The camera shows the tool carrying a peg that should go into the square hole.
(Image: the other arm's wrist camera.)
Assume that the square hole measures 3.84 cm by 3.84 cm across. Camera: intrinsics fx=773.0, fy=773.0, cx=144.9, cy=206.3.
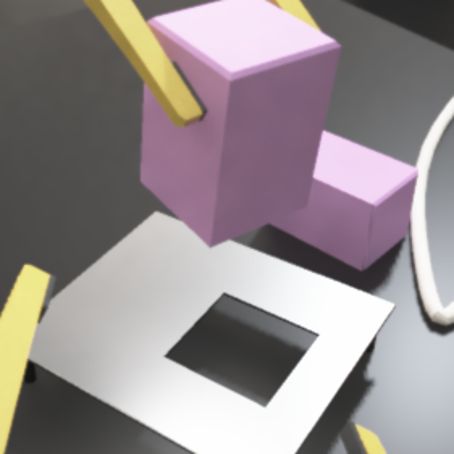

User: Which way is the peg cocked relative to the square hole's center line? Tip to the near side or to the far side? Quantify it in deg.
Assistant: 2.9° to the far side
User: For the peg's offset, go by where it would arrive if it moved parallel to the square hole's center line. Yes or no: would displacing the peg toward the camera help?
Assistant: No
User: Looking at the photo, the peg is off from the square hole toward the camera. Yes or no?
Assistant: Yes
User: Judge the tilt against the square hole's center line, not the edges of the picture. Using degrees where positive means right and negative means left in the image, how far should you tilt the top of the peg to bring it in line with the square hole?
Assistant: -4.7°
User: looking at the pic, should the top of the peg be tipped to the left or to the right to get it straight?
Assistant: left
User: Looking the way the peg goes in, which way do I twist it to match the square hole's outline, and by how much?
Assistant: Counterclockwise, 20.8°
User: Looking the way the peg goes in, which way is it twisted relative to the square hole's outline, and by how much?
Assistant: Clockwise, 20.8°
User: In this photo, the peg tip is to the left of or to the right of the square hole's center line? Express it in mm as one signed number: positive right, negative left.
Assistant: -8
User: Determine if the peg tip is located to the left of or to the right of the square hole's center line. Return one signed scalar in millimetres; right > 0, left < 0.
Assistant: -8
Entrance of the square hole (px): (243, 345)
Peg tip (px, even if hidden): (221, 197)
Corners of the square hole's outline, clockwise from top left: (224, 292), (321, 334), (265, 408), (163, 356)
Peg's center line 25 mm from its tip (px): (231, 122)
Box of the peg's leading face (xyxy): [145, 154, 300, 247]
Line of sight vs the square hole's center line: 44.5°
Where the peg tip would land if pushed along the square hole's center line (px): (218, 352)
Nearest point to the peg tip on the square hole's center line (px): (250, 190)
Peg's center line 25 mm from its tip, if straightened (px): (223, 119)
